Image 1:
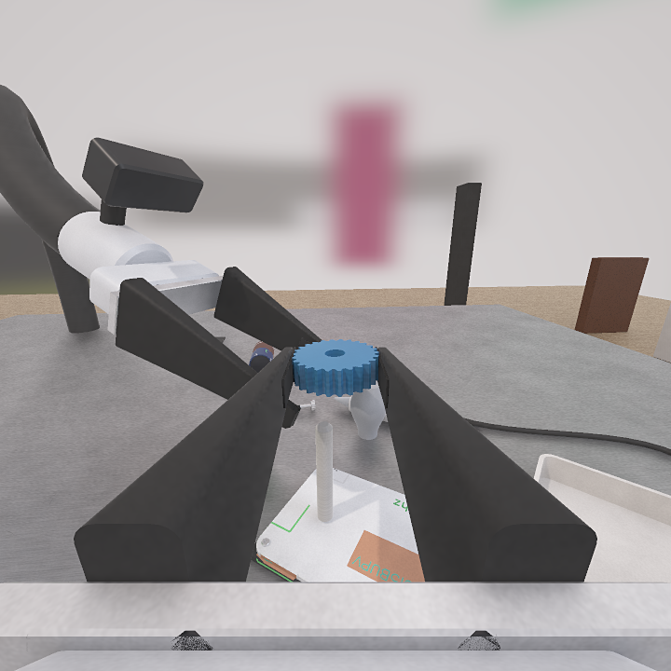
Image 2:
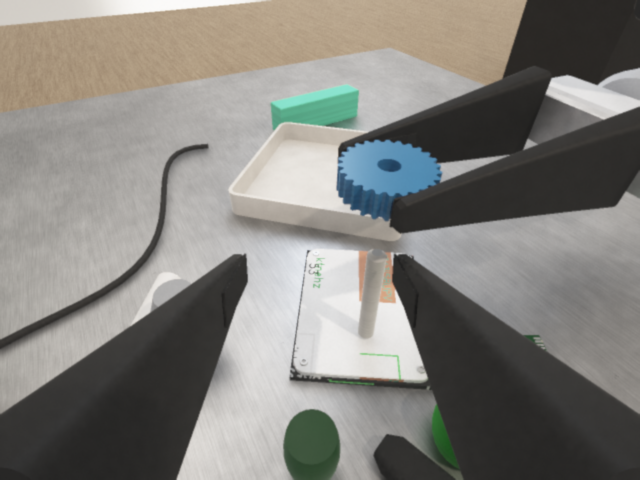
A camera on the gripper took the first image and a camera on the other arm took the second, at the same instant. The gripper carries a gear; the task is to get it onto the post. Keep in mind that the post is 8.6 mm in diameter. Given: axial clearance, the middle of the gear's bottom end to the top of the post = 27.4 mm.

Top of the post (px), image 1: x=324, y=423
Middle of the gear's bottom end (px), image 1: x=335, y=376
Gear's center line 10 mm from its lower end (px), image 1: x=335, y=355
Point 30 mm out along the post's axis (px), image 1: x=323, y=367
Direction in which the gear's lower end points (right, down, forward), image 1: [0.04, 0.95, 0.30]
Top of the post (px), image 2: x=377, y=252
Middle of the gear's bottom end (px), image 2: x=385, y=189
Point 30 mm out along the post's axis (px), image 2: x=385, y=194
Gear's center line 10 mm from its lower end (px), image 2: x=388, y=167
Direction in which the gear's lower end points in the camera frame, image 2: [-0.02, 0.73, 0.69]
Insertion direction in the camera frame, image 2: [0.00, 0.75, 0.66]
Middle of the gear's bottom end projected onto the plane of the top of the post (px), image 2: x=377, y=241
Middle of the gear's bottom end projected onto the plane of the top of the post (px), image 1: x=335, y=428
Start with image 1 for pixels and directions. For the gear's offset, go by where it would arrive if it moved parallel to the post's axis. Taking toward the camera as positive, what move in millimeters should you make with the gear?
-4 mm
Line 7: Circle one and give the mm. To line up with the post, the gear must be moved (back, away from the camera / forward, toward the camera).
Back, away from the camera, 4 mm
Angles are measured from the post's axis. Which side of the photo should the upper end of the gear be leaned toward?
The right.
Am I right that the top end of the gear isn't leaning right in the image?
Yes
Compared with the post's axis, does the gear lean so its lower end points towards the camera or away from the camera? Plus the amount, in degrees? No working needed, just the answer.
0°
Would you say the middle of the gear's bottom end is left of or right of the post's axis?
Right
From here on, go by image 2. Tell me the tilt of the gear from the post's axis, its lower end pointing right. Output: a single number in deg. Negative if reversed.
-1
